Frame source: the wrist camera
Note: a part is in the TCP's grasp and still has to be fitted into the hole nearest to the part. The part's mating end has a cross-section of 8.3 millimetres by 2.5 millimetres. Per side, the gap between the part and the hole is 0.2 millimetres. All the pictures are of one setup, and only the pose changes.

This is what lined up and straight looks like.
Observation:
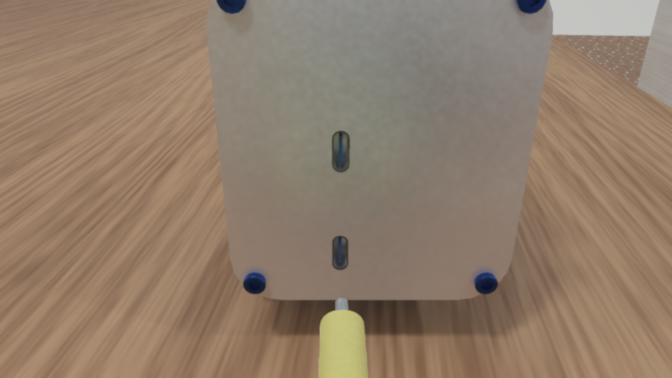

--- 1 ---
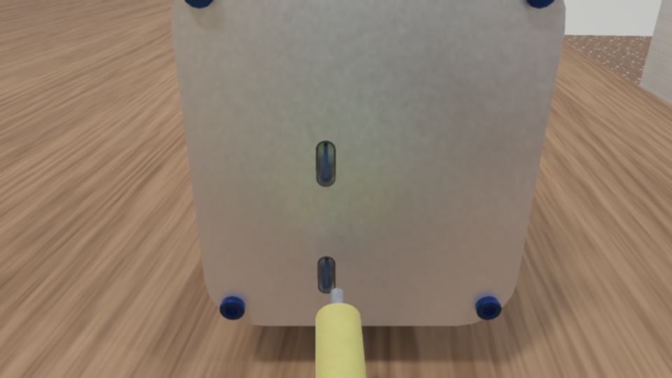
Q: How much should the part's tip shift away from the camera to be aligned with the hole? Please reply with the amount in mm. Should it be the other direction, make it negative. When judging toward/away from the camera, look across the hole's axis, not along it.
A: +0.3
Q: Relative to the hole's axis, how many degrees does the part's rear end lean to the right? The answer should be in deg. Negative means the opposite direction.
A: +2
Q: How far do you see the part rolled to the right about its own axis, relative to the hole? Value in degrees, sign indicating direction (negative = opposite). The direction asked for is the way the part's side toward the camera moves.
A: 0
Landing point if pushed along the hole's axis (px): [336, 274]

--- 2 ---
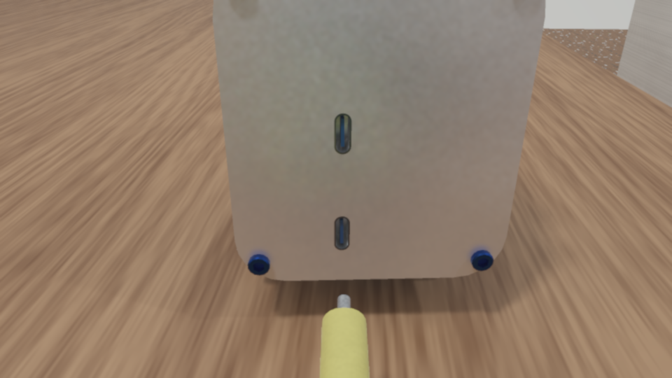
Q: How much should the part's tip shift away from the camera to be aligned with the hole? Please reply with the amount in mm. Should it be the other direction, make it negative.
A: -0.9
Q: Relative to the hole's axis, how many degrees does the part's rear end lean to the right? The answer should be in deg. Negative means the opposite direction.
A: -3
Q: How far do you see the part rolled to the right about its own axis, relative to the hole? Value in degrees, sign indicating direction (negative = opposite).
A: 0
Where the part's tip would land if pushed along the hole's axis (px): [337, 237]

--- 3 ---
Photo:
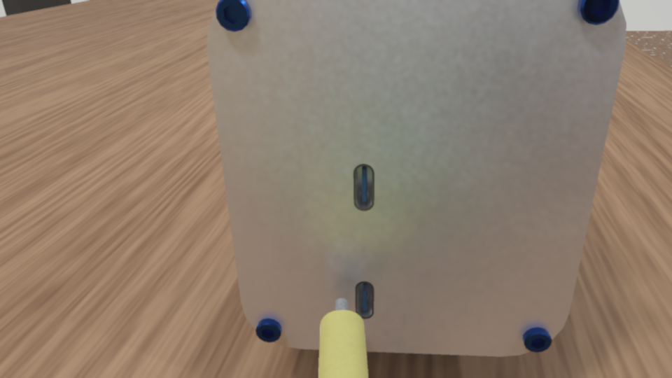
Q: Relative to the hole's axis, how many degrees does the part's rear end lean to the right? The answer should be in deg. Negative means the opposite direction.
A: +5
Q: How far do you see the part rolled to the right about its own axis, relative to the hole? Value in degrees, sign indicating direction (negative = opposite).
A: +2
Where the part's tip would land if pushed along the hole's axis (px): [343, 299]

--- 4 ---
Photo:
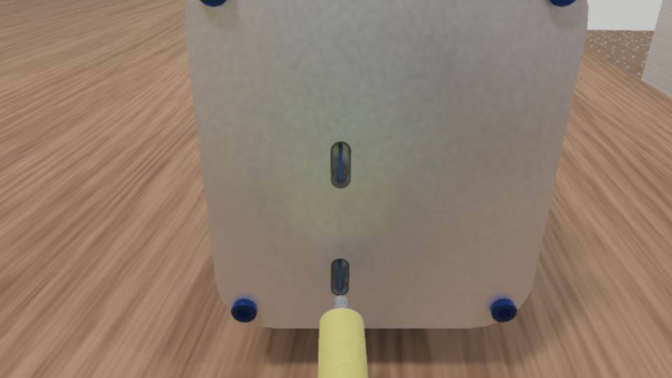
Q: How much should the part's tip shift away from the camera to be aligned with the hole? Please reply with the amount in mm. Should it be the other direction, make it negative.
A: -2.2
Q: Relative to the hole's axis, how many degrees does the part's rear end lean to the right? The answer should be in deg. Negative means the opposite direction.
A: 0
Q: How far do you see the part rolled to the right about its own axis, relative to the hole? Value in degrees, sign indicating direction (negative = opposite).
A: 0
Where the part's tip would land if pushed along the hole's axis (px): [340, 285]

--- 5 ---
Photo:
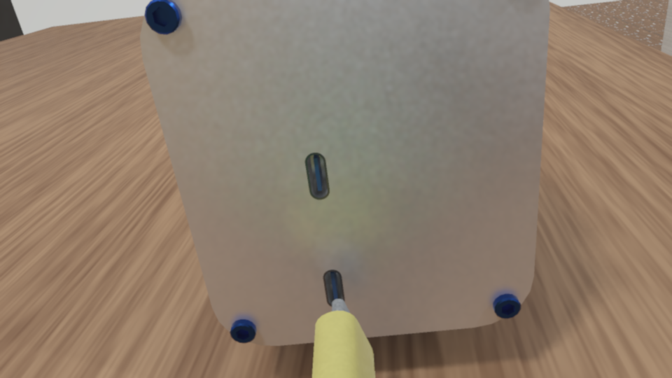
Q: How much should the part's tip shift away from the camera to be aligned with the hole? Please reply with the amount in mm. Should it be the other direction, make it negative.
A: -1.8
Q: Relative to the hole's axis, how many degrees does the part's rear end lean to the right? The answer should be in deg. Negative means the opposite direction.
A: -1
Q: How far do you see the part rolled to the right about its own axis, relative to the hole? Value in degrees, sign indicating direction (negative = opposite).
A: -16
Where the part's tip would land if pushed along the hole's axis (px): [343, 295]

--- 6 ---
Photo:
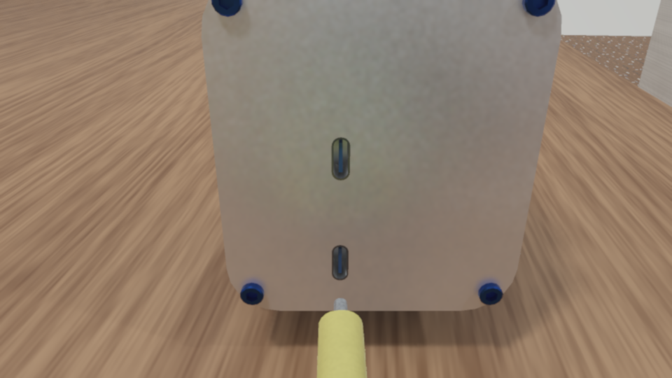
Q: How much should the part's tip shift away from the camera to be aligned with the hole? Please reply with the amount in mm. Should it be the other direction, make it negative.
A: -0.1
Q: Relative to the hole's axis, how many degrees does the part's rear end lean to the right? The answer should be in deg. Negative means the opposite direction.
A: 0
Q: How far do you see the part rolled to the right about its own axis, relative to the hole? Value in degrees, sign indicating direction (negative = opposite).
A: -5
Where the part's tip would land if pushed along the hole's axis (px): [340, 263]

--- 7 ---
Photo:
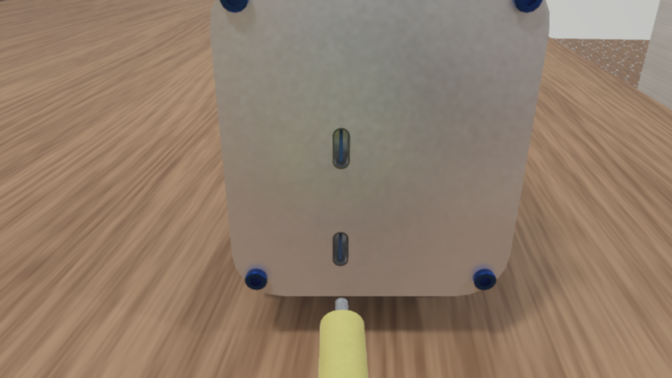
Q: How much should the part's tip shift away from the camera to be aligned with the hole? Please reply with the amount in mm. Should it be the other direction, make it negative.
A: -0.1
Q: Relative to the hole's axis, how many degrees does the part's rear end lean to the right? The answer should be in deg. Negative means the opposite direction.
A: 0
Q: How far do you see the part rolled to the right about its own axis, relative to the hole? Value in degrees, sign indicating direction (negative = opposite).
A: 0
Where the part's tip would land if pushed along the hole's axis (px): [340, 249]
